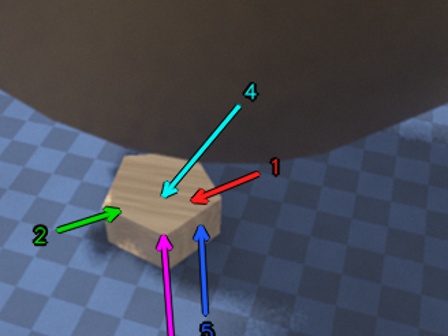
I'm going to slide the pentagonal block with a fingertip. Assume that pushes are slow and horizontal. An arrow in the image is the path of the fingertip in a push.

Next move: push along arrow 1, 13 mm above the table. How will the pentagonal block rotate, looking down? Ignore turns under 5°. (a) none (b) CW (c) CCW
b
